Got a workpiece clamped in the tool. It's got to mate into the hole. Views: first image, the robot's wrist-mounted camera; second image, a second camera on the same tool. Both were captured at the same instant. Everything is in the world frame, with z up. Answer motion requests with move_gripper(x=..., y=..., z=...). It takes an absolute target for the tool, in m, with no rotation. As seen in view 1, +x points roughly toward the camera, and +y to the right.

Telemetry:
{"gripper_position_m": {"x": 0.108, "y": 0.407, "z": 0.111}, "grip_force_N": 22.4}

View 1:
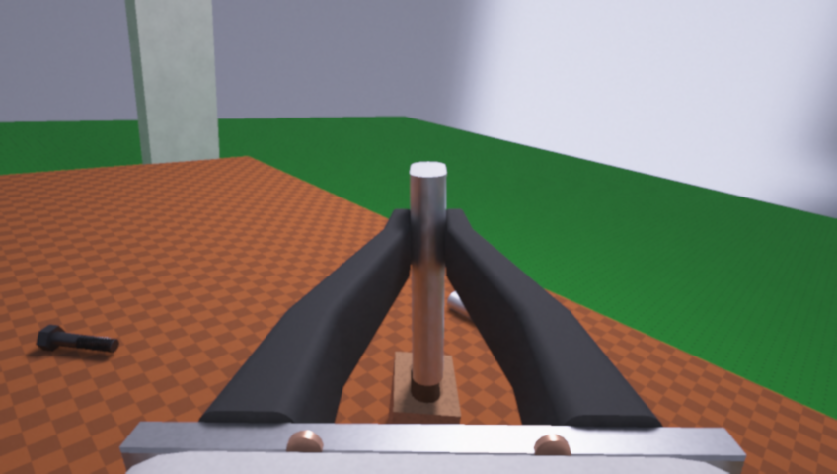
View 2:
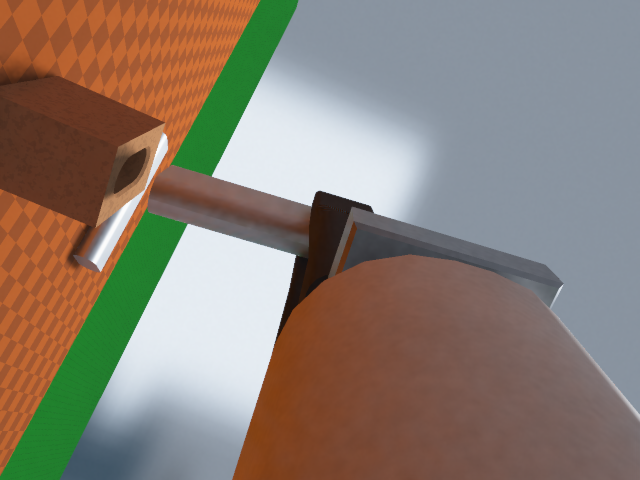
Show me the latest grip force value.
22.4 N
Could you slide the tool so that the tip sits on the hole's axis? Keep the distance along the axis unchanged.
move_gripper(x=0.103, y=0.407, z=0.111)
